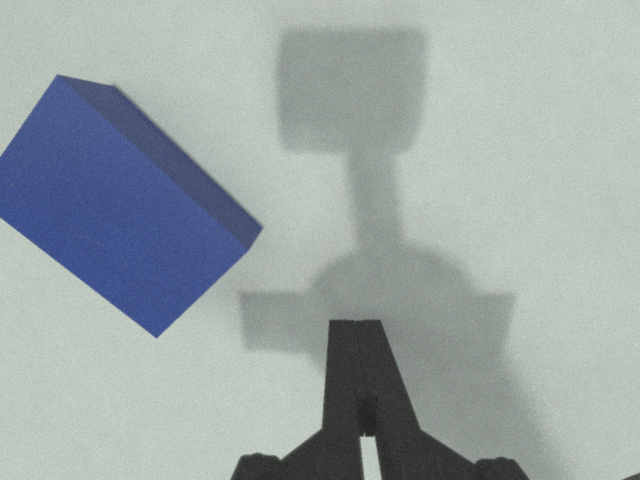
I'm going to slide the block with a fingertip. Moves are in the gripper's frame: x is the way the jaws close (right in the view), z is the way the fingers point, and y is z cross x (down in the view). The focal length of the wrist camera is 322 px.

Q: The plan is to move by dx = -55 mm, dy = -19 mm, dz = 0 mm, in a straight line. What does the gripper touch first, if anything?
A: The block
